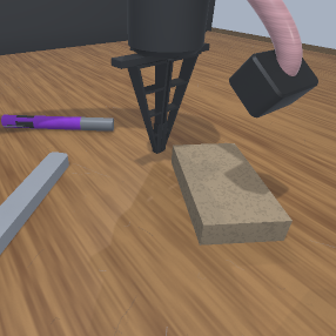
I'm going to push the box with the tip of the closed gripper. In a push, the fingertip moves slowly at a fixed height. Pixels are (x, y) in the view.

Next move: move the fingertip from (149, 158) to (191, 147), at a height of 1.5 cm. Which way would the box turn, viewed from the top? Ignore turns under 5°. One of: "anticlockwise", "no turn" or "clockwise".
clockwise
